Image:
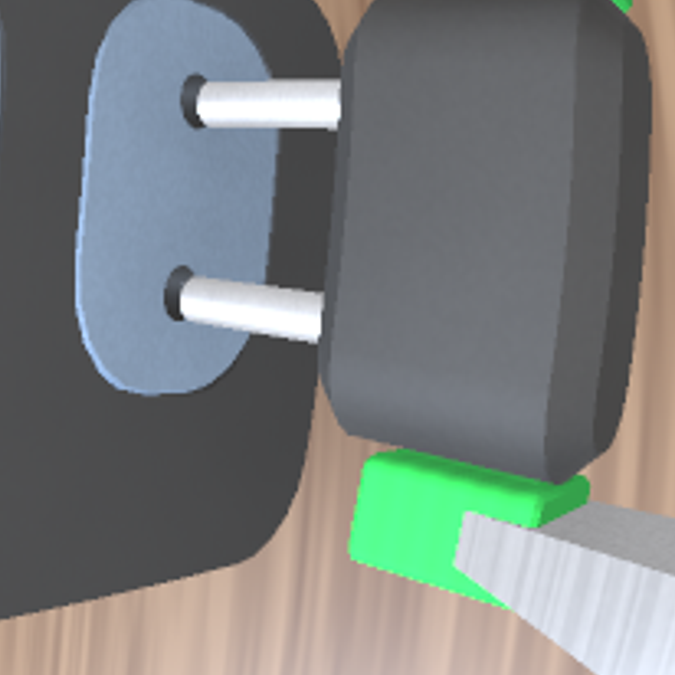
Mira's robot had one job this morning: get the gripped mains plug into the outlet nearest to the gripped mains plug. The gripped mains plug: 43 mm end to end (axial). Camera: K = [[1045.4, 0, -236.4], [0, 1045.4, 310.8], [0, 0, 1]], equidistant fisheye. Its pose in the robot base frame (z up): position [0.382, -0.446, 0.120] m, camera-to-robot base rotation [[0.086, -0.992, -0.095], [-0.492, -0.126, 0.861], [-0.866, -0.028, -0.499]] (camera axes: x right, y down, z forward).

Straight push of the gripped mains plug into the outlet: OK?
Yes. It's lined up and straight, so slide it straight in.
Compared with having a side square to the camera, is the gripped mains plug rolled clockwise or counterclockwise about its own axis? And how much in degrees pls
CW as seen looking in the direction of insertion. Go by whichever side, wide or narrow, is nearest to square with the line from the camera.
4° clockwise
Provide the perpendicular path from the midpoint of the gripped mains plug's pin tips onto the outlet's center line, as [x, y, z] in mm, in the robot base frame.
[0.3, 0.0, 0.1]
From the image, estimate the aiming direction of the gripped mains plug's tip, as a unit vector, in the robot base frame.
[0.00, 1.00, 0.00]
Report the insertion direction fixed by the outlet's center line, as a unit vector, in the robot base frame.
[0.00, 1.00, 0.00]
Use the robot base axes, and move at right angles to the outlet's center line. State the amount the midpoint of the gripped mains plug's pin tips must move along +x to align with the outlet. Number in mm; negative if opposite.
0
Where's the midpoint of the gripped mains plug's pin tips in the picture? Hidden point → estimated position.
(199, 201)
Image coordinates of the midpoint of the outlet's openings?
(190, 197)
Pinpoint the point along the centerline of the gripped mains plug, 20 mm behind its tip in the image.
(378, 214)
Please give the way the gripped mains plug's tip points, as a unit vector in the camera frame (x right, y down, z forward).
[-0.49, -0.13, 0.86]
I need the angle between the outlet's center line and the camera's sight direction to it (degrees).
53
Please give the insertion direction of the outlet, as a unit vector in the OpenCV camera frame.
[-0.49, -0.13, 0.86]
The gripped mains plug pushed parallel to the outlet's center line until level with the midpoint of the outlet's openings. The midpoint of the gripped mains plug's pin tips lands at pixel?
(190, 200)
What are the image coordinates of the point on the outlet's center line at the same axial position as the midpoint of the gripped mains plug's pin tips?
(199, 197)
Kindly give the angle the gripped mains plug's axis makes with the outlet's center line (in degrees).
0
